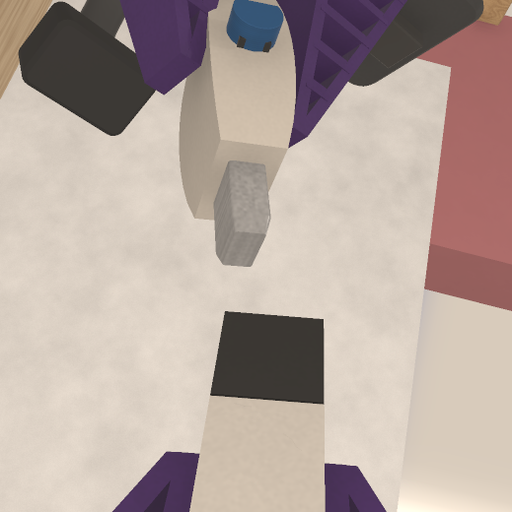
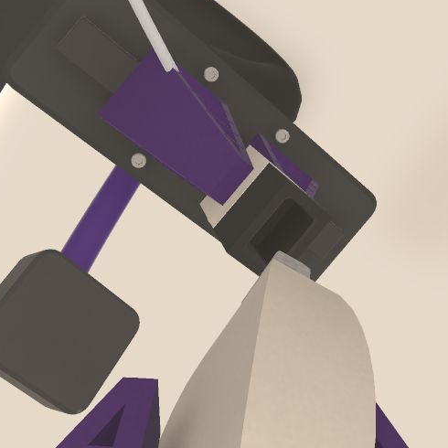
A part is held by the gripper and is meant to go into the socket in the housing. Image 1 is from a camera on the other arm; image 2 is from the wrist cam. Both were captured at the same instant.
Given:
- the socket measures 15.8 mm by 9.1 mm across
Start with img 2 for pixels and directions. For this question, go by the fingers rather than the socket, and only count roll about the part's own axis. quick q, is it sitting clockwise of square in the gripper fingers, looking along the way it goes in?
yes
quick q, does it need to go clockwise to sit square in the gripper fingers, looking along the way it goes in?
no
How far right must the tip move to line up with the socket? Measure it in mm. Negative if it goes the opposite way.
+7.9
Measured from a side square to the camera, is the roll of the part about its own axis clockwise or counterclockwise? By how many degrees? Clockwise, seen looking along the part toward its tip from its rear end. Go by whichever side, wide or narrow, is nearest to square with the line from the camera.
clockwise, 24 degrees
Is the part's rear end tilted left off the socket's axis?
yes
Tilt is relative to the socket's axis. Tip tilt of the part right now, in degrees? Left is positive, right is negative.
-21°
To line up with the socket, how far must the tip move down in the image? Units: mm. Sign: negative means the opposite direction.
+1.0
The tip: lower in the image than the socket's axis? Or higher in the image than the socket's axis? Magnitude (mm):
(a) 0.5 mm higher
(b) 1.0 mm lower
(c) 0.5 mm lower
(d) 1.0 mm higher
d
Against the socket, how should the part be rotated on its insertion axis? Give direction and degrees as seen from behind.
Clockwise 12°
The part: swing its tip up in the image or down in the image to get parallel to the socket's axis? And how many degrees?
down, 8 degrees
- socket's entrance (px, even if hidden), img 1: [270, 366]
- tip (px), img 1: [243, 249]
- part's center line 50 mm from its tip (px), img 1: [229, 63]
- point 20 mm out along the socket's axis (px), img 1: [276, 286]
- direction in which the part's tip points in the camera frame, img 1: [0.11, 0.81, -0.58]
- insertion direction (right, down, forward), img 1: [-0.03, 0.55, -0.84]
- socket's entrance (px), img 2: [280, 234]
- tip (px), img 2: [276, 277]
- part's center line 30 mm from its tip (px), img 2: [259, 392]
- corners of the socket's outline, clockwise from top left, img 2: [289, 196], [317, 219], [272, 271], [243, 250]
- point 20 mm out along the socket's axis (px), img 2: [309, 269]
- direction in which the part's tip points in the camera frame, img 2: [0.07, -0.41, 0.91]
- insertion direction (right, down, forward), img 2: [-0.29, -0.26, 0.92]
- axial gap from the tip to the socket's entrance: 24.0 mm
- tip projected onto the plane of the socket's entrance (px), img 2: [246, 233]
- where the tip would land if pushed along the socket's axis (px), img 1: [228, 342]
